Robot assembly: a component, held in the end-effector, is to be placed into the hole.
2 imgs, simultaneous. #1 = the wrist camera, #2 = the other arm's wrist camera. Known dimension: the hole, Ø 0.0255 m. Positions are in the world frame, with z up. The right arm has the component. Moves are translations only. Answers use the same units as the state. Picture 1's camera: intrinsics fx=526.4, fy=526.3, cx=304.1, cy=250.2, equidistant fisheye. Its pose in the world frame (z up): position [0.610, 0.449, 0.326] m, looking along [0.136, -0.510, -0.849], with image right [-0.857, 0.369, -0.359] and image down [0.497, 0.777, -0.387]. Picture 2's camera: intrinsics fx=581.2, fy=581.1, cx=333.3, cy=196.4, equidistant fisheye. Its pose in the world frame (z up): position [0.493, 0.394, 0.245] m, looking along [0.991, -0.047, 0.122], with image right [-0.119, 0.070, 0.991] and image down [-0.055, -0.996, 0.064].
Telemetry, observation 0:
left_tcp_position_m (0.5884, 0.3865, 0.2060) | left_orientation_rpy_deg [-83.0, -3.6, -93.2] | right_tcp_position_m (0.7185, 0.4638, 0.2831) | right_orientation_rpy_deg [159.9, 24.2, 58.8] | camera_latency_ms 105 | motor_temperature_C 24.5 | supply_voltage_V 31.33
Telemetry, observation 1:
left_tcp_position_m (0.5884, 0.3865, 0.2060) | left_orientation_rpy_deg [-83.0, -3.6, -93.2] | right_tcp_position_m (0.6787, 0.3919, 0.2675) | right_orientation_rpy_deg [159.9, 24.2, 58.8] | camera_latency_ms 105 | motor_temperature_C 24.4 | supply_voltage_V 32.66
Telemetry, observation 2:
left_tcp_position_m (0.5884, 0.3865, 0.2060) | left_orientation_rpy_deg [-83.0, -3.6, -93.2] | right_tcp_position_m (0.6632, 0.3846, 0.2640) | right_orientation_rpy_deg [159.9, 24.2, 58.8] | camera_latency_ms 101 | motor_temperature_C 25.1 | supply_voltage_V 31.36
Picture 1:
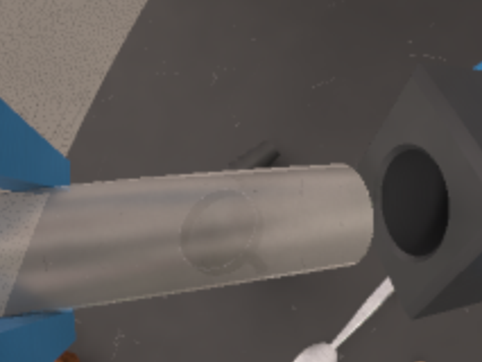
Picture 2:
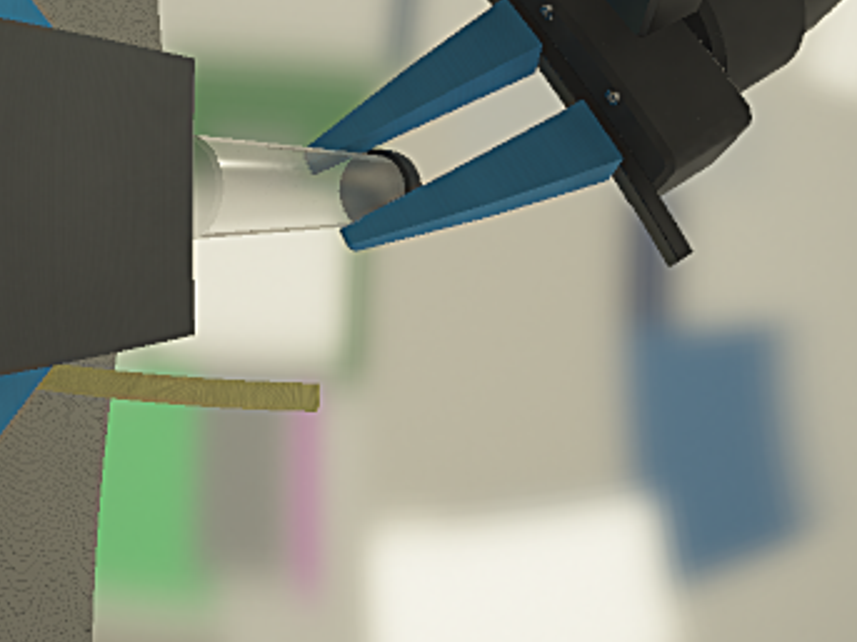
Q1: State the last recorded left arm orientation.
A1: [-83.0, -3.6, -93.2]
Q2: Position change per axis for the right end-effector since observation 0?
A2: (-0.0553, -0.0792, -0.0191)
